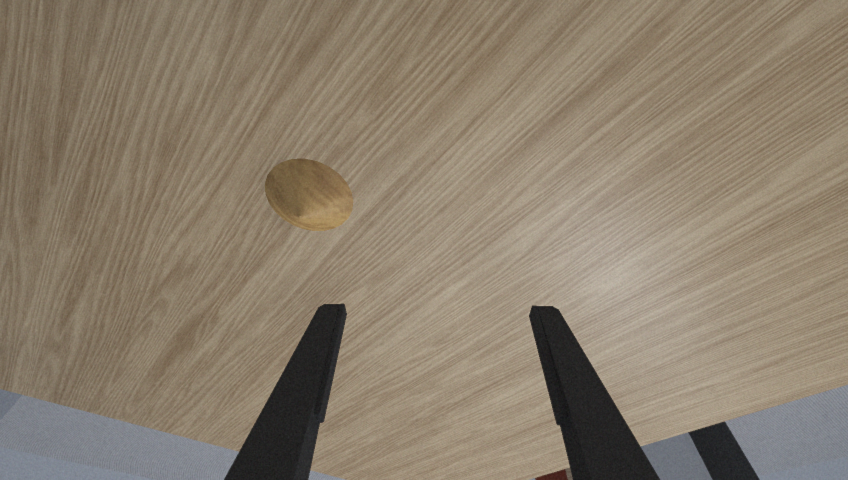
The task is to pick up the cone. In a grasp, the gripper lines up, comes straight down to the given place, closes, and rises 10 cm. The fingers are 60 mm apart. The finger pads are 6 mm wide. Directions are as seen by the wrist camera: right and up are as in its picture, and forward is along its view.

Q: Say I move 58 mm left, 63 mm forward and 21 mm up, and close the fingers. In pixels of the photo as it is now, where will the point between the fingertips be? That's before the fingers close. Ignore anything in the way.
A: (316, 242)

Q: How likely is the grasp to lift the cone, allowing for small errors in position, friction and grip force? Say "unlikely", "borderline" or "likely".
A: unlikely
